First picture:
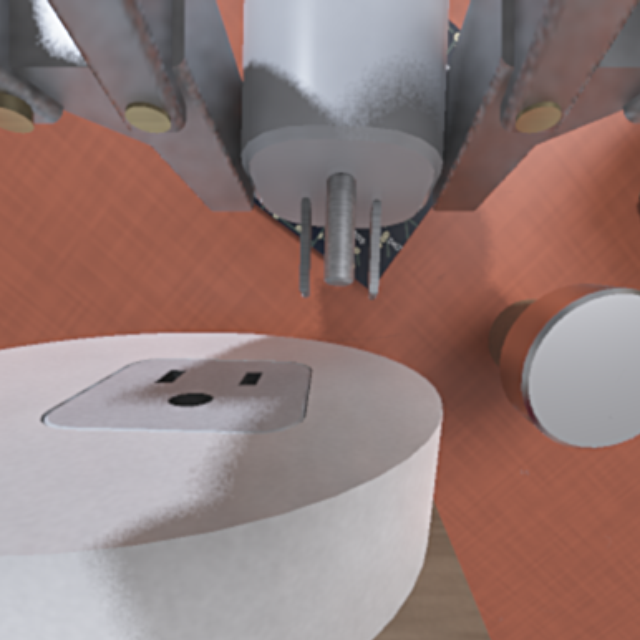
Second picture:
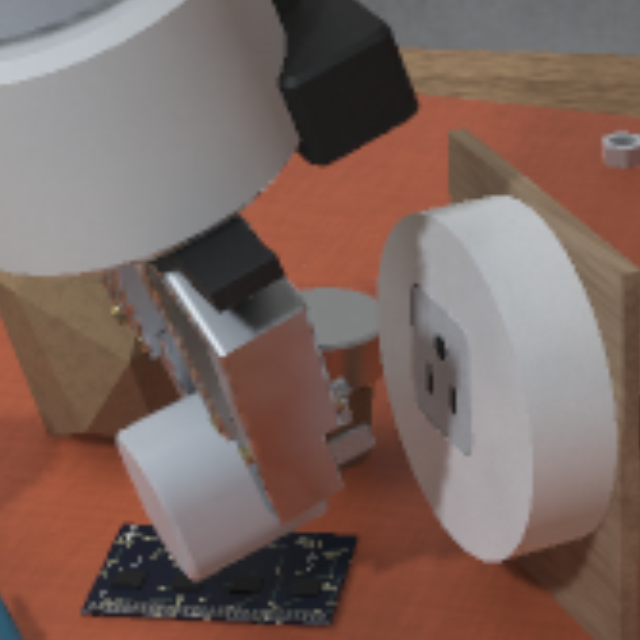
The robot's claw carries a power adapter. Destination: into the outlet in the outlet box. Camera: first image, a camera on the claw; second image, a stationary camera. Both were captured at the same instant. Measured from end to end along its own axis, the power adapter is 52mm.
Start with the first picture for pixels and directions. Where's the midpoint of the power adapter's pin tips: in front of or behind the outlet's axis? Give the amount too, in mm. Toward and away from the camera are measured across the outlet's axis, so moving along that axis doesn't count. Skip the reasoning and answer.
Behind, 13.0 mm
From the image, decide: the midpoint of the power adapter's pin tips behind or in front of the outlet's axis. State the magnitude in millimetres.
Behind, 13.0 mm
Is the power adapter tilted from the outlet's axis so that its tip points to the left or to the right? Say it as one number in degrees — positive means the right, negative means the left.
-2
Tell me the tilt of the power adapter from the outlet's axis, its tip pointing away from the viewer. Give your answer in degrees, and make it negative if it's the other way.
-16
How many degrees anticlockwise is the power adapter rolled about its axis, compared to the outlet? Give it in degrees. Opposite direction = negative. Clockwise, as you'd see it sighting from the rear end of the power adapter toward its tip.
-2
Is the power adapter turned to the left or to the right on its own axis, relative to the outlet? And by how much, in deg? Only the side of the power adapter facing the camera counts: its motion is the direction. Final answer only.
Left, 2°
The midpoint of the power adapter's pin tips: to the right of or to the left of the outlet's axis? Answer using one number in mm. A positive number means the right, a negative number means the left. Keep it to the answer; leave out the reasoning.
21.8
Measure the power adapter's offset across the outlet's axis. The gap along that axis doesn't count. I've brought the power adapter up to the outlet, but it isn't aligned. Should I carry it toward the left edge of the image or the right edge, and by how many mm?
The left edge, 21.8 mm
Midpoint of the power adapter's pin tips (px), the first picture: [338, 290]
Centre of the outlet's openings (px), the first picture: [202, 386]
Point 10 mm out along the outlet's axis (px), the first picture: [198, 319]
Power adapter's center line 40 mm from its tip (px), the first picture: [345, 53]
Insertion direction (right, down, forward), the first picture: [-0.04, 0.95, 0.32]
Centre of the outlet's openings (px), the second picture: [441, 369]
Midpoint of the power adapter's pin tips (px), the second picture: [353, 404]
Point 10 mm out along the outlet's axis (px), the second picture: [401, 379]
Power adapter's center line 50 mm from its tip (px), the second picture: [161, 505]
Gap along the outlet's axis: 13.4 mm
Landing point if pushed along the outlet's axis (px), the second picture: [406, 391]
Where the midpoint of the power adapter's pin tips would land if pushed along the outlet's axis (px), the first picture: [336, 365]
